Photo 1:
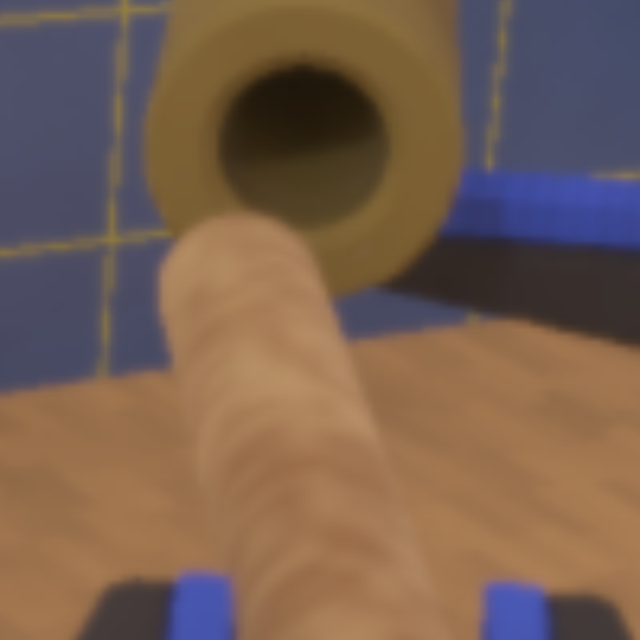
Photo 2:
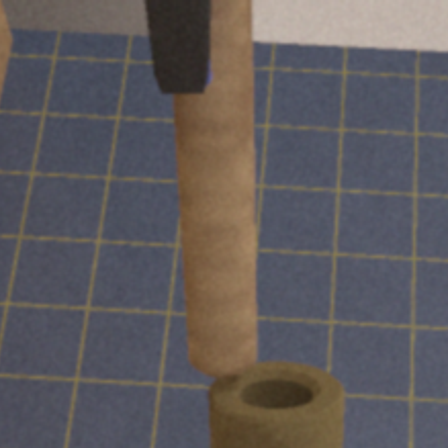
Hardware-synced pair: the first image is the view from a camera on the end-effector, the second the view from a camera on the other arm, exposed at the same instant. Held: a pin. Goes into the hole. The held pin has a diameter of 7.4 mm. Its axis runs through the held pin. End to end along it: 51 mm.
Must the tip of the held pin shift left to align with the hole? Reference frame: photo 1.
no

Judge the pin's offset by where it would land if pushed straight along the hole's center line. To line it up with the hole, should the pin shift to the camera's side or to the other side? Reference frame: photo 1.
the camera's side

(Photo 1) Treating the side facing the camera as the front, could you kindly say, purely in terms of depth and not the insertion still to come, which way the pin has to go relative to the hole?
Toward the front

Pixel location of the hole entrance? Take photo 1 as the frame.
[302, 153]

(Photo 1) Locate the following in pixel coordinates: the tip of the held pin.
[237, 282]

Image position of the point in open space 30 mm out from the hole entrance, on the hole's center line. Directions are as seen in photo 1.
[279, 405]

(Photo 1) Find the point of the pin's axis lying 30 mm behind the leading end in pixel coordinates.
[319, 558]

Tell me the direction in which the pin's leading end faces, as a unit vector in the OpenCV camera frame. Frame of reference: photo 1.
[-0.15, -0.40, 0.90]

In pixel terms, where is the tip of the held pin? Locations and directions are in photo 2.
[222, 364]

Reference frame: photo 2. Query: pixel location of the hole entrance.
[276, 388]

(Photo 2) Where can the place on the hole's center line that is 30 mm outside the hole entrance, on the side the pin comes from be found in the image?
[276, 99]

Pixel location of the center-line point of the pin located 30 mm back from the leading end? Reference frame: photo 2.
[212, 90]

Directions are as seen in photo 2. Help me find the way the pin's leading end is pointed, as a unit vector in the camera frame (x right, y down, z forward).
[-0.01, 0.77, 0.64]

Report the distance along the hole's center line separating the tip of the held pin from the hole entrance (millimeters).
1 mm

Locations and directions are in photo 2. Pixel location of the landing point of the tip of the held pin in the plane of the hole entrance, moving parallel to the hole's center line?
[223, 377]

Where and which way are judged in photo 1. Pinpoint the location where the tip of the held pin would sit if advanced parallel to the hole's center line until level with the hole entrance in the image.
[238, 271]
